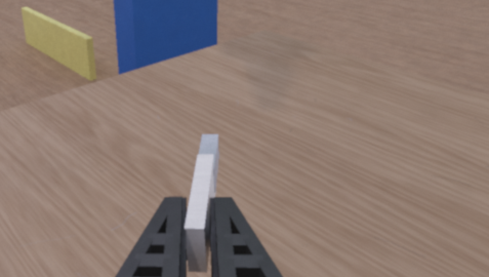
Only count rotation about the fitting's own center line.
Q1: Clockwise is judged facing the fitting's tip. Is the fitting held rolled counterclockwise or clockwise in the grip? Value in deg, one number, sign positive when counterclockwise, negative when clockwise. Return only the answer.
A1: -3
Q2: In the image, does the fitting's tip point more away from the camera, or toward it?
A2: away
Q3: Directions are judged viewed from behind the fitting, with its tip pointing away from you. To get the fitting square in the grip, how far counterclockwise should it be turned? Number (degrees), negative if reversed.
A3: -3
